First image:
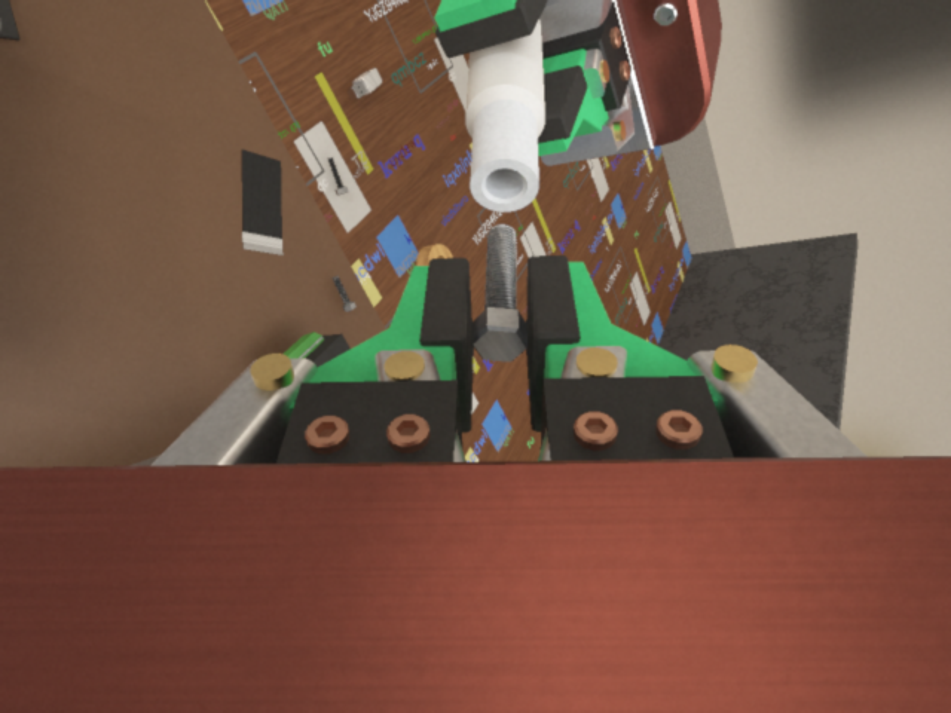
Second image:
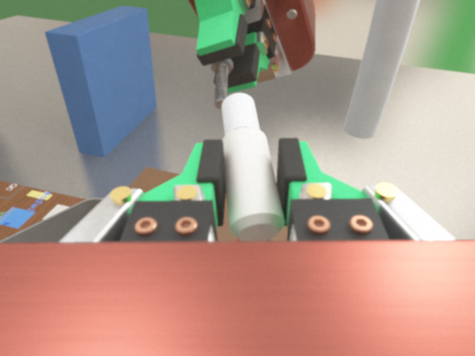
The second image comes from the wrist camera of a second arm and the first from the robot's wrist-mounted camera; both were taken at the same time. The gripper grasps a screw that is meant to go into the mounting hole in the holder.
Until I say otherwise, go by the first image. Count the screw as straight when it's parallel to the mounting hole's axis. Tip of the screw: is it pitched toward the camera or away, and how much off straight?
Away, 5.4°
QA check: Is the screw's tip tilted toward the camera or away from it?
The tip is tilted 5.4° away from the camera.
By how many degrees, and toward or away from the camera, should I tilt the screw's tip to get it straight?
5.4 degrees, toward the camera.
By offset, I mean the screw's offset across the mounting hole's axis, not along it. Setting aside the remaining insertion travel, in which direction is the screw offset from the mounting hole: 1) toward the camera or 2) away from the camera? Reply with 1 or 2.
2
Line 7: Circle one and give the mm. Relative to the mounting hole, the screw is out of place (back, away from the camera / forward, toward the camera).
Back, away from the camera, 6.3 mm
